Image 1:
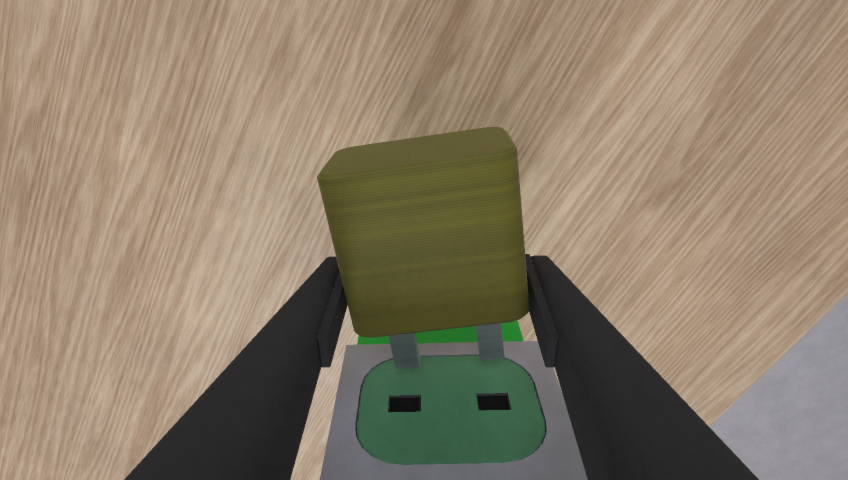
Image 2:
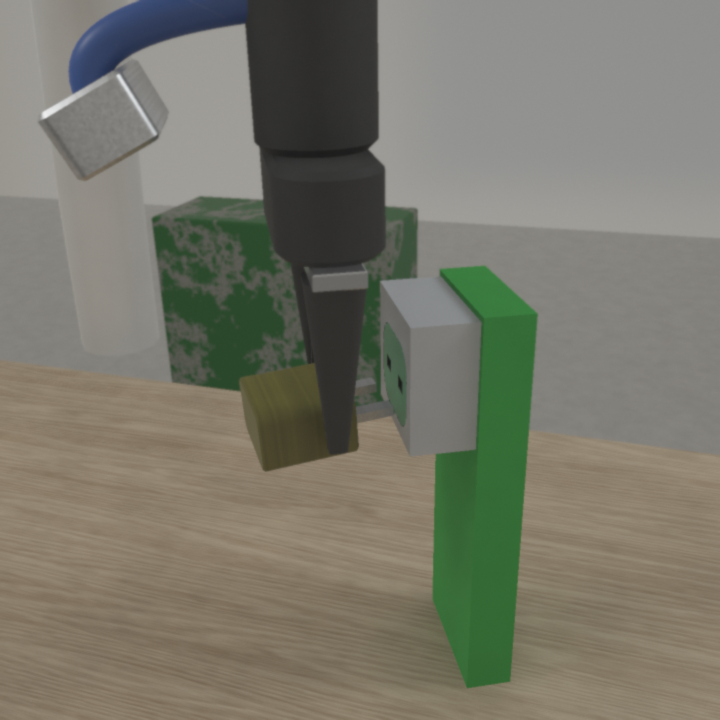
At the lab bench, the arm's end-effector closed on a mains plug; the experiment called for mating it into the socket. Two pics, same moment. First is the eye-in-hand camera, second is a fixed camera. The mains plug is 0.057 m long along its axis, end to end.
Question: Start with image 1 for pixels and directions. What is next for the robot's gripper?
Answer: Swing the mains plug's tail end 8° to the right and 3° nearer to the camera, pivoting on its tip. Move the mains plug 1.02 cm nearer to the camera. Then guide it straight in.

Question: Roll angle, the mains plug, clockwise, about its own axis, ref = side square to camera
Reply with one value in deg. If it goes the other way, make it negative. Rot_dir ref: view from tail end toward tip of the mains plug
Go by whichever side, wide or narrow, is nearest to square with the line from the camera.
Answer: +4

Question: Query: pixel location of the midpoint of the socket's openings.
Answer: (449, 402)

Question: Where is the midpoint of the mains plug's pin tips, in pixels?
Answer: (449, 360)

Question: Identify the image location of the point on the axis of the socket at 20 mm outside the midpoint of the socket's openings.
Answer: (449, 337)

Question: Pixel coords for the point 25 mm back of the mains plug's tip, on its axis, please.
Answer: (436, 276)

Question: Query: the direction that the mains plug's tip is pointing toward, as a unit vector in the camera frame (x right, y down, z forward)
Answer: [0.15, 0.91, 0.39]

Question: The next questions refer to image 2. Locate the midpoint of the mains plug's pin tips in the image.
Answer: (383, 395)

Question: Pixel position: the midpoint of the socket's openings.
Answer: (394, 373)

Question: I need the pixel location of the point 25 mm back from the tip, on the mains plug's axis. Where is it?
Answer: (326, 407)

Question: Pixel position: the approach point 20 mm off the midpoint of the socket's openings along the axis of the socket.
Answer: (346, 377)

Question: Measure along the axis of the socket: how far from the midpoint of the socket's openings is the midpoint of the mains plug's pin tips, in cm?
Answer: 0.46 cm

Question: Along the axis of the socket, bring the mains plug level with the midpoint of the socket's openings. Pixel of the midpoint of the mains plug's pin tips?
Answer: (394, 394)

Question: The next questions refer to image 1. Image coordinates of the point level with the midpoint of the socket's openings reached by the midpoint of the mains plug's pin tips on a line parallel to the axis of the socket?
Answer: (449, 374)

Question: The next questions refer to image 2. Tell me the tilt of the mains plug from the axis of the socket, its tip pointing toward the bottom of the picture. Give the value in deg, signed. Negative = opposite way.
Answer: -6

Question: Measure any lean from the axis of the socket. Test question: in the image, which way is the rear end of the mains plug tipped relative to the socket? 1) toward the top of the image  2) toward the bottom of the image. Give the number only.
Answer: 2
